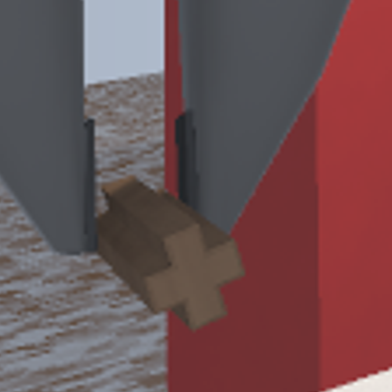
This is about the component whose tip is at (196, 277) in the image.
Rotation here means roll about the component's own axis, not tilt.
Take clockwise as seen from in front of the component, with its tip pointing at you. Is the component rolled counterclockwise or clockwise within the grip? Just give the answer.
Counterclockwise

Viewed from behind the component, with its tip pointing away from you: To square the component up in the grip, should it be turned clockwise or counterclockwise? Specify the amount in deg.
Counterclockwise, 17°

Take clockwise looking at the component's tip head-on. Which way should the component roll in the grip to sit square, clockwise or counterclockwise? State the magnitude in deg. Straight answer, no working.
Clockwise, 17°

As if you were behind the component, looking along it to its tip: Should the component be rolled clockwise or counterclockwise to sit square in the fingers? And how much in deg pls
Counterclockwise, 17°
